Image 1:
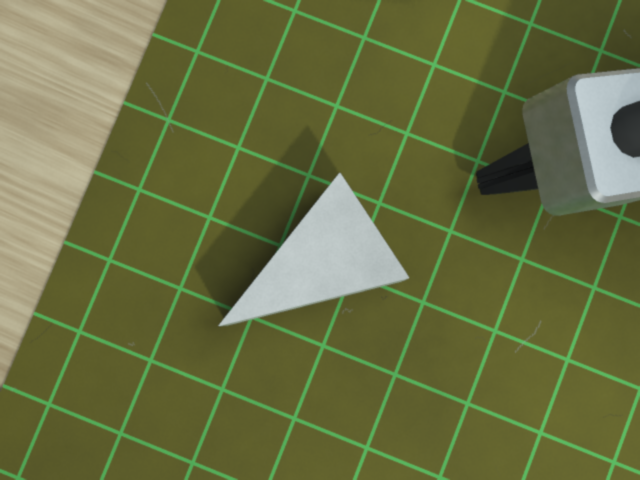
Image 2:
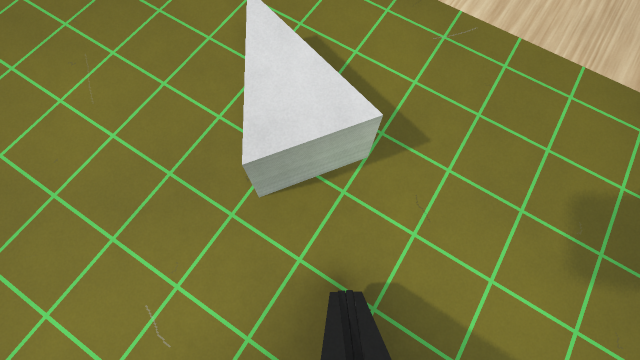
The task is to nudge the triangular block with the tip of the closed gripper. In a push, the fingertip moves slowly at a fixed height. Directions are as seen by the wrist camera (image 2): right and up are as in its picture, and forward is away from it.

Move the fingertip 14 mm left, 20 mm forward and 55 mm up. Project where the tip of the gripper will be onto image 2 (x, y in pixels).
[306, 143]

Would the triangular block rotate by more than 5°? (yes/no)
no
